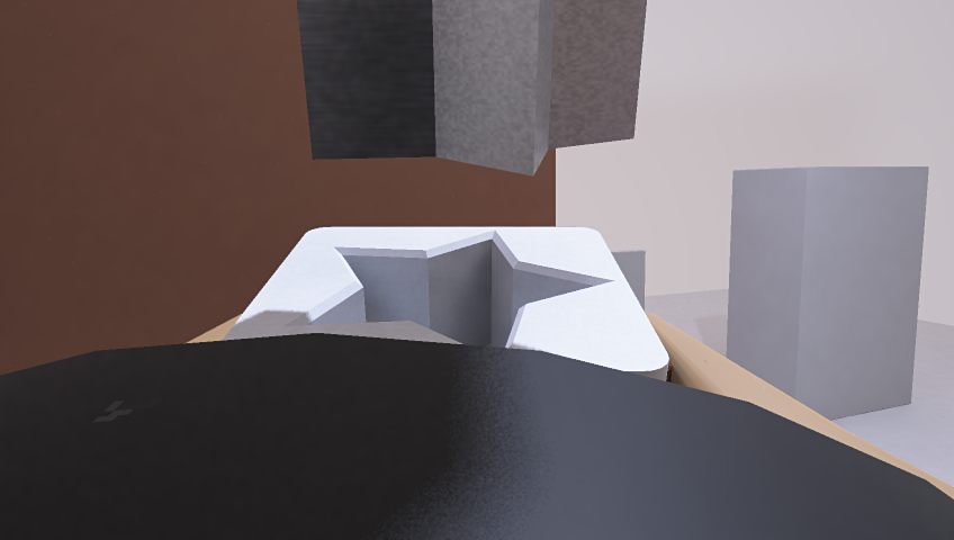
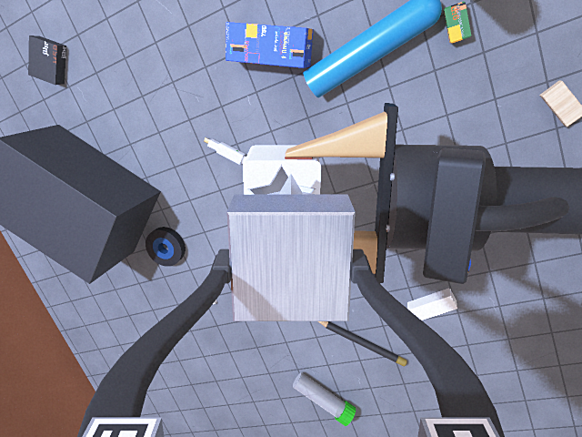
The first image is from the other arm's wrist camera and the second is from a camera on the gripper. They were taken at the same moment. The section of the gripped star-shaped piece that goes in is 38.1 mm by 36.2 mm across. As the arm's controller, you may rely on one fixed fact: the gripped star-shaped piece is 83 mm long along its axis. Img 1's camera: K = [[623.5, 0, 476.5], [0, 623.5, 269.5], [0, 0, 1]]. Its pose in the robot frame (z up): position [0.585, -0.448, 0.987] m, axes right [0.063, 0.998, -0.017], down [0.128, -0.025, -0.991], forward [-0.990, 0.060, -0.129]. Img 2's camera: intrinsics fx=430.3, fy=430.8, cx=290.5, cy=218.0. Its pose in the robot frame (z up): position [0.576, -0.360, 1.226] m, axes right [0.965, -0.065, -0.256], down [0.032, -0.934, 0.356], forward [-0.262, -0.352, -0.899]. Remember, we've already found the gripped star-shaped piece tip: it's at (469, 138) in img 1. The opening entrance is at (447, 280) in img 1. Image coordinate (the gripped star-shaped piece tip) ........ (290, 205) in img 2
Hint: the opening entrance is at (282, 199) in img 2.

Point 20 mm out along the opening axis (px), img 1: (444, 140)
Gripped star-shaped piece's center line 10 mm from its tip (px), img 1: (468, 51)
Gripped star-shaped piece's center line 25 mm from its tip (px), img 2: (290, 220)
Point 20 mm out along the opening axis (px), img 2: (281, 210)
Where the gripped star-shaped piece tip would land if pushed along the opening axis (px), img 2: (290, 195)
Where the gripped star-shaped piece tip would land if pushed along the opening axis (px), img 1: (470, 297)

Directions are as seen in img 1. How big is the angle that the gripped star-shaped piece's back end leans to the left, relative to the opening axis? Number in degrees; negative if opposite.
0

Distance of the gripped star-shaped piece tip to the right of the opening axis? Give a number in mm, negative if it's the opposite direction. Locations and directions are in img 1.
3.1

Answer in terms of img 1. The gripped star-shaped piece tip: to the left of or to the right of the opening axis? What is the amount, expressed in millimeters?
Right, 3.1 mm

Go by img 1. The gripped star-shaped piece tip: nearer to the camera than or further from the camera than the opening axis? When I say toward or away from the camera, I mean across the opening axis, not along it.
Nearer
